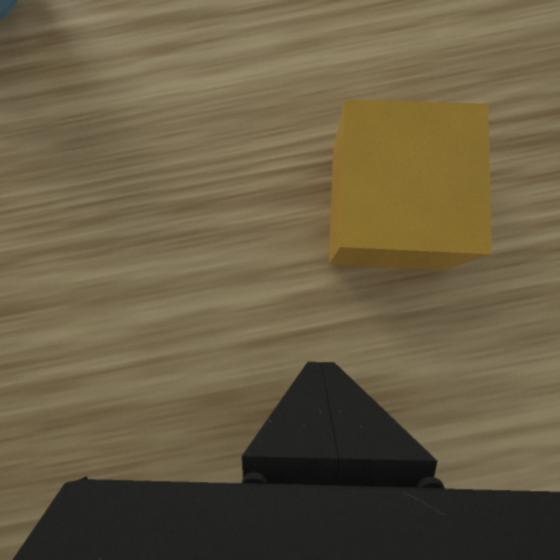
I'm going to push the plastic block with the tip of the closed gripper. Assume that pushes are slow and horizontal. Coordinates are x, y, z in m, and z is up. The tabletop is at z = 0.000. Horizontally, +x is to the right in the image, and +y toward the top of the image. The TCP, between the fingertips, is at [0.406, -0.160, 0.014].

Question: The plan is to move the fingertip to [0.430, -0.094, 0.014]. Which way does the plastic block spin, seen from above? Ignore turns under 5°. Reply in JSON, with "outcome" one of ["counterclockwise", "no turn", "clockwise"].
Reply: {"outcome": "clockwise"}
